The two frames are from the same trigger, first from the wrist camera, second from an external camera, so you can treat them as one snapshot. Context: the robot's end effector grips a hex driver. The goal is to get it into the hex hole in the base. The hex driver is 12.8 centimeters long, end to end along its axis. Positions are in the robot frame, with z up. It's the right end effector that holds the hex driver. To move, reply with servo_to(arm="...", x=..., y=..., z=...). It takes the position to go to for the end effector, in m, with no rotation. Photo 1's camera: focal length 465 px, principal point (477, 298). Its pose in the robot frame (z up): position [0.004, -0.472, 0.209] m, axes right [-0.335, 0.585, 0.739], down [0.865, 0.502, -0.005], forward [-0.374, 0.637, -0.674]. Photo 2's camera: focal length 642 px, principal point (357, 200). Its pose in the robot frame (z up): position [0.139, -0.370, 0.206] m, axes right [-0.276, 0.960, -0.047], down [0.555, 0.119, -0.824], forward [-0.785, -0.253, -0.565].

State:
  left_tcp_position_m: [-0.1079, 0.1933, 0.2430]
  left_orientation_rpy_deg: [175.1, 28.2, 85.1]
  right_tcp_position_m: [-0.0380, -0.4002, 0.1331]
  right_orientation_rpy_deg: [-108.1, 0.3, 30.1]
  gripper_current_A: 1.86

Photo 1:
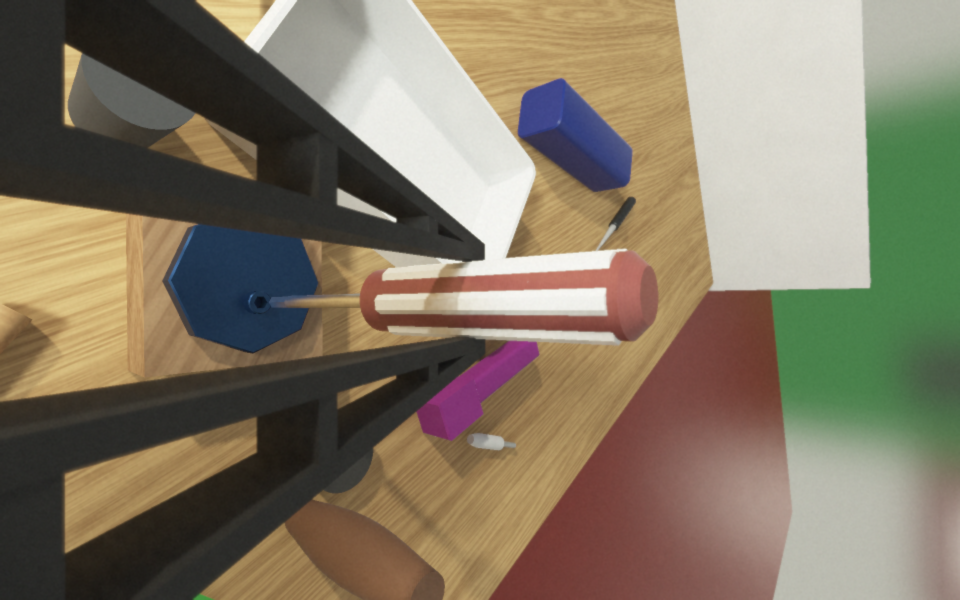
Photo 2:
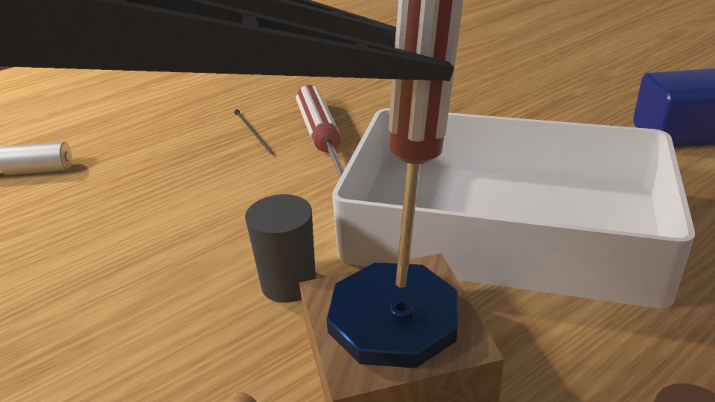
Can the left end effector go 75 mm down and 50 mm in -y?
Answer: servo_to(arm="left", x=-0.1079, y=0.1433, z=0.1680)
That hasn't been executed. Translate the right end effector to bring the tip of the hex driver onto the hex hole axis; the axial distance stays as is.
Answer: servo_to(arm="right", x=-0.0379, y=-0.4002, z=0.1331)
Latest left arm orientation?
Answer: [175.1, 28.2, 85.1]
